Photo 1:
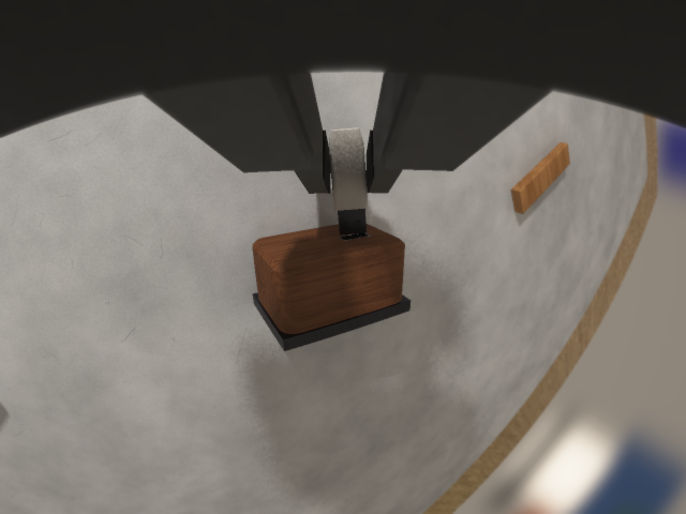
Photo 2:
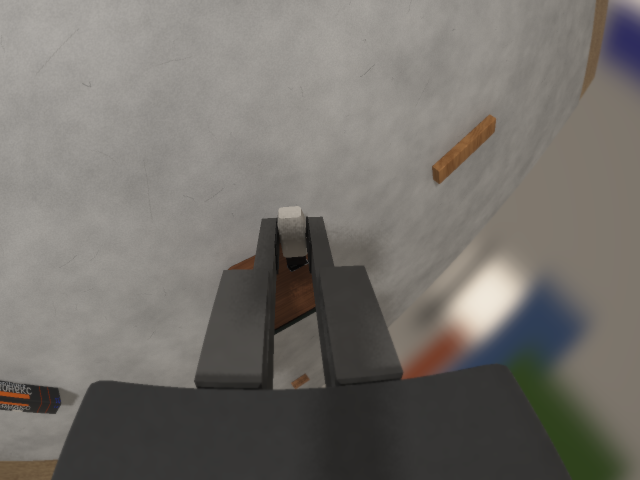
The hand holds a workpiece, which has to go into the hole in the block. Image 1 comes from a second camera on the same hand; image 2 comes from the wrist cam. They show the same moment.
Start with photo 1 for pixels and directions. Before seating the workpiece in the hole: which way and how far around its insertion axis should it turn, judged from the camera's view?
counterclockwise 29.9°
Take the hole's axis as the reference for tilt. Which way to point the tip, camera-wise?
Toward the camera.
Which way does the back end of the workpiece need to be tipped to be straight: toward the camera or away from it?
The back end needs to be tipped away from the camera.
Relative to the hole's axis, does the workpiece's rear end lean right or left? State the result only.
Left
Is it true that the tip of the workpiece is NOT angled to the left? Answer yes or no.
yes
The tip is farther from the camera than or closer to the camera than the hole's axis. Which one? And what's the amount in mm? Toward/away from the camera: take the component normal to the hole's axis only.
Farther, 0.6 mm
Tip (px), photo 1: [353, 232]
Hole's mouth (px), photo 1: [354, 236]
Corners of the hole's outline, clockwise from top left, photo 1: [339, 237], [363, 232], [369, 235], [345, 240]
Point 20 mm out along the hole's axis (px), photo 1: [354, 192]
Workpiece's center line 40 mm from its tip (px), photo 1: [346, 142]
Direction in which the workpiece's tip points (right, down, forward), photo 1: [0.08, 0.91, 0.40]
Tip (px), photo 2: [296, 262]
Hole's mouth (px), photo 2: [297, 264]
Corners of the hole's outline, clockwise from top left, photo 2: [287, 265], [304, 257], [308, 262], [291, 271]
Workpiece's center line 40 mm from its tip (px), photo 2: [290, 219]
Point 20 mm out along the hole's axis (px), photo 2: [297, 244]
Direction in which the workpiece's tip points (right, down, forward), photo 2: [0.02, 0.62, 0.79]
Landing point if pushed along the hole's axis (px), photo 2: [296, 263]
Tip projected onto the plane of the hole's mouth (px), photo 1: [353, 235]
